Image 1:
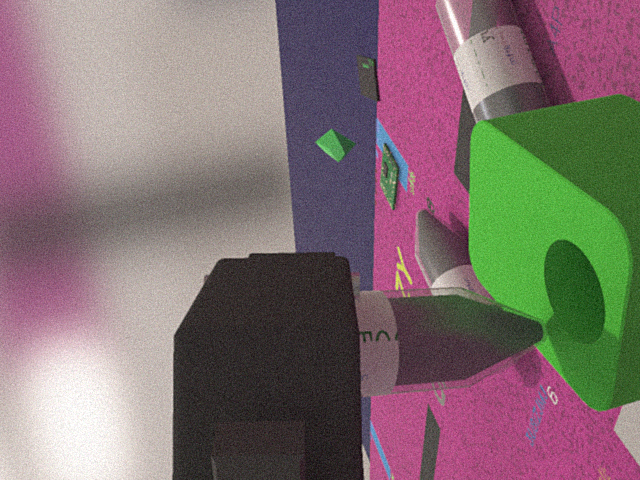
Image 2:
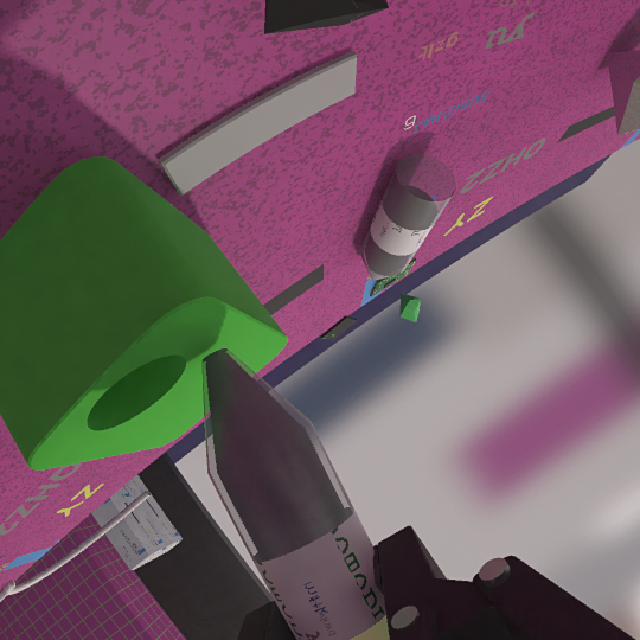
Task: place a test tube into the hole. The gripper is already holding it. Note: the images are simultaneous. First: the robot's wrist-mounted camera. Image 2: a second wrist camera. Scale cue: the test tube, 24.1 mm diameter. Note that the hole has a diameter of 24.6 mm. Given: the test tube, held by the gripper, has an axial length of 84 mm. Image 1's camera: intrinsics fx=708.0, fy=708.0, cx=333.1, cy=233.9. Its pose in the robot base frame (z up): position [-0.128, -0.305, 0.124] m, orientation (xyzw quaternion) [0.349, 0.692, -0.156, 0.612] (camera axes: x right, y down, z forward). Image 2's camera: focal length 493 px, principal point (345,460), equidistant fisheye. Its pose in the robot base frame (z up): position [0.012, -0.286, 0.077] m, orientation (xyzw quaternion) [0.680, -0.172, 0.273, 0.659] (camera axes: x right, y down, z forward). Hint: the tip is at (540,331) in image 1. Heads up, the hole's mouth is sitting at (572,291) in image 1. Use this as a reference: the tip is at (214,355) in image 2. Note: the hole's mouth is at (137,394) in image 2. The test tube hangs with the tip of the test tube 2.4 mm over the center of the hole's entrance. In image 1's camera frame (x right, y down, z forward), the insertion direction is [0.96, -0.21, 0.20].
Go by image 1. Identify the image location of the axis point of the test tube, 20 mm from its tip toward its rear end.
(467,336)
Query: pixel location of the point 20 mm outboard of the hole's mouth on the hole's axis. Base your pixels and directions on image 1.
(492,312)
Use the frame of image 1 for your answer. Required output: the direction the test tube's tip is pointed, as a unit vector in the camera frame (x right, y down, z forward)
[0.96, -0.03, 0.26]
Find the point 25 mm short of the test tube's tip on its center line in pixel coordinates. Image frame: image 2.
(266,461)
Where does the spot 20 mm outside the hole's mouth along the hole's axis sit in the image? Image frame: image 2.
(190,472)
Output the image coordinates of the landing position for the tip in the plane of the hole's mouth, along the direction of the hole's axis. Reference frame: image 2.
(208,346)
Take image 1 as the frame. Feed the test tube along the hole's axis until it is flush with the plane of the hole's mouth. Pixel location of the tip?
(549,328)
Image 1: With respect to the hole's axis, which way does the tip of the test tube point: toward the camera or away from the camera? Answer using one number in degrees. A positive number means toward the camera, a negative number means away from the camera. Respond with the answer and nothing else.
-5.8
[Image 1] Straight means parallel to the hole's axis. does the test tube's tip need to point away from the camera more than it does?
no
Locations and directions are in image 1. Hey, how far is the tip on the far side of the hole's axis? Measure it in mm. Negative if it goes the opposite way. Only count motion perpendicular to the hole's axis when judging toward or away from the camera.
16.6
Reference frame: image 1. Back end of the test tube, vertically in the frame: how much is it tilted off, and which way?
9.6°, up
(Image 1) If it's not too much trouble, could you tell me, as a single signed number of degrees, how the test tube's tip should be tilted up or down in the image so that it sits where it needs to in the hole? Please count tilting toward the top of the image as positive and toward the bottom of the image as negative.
+9.6°
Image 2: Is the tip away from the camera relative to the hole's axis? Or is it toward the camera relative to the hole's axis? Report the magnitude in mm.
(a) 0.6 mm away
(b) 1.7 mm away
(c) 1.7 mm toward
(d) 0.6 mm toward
b
